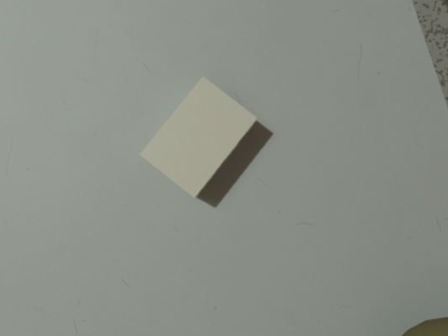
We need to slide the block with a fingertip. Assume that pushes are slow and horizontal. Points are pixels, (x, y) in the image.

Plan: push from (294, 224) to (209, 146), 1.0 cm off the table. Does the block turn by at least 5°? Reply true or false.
false
